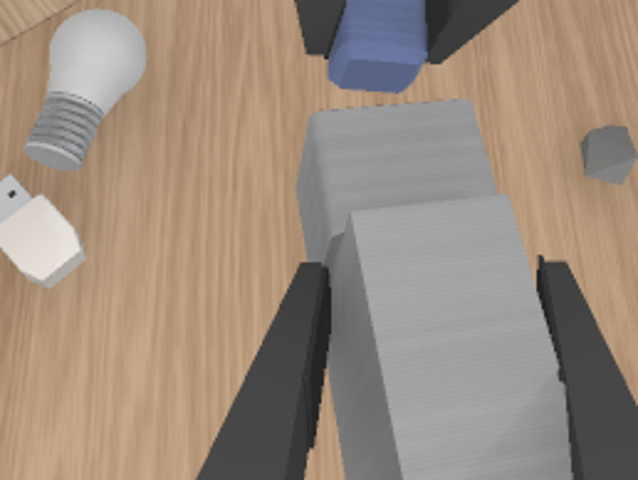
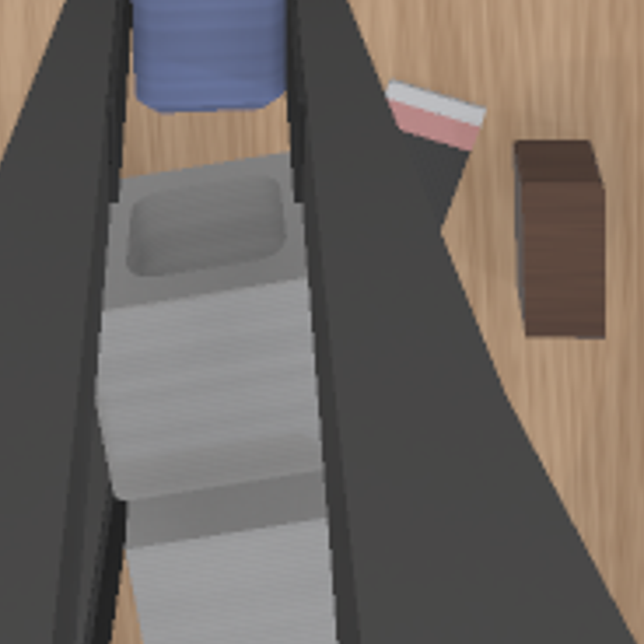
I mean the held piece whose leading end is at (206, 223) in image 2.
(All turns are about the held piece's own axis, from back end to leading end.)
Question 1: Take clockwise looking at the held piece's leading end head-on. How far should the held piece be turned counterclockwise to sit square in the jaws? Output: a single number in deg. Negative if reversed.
-12
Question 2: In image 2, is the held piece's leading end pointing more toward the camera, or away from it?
Toward
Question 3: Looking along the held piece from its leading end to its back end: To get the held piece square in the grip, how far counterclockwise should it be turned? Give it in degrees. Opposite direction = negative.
-12
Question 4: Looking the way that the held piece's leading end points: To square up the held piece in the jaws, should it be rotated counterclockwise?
Yes
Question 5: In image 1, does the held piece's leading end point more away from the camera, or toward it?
Away
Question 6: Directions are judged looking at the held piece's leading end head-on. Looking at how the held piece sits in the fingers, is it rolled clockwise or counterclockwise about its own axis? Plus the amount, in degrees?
12° counterclockwise
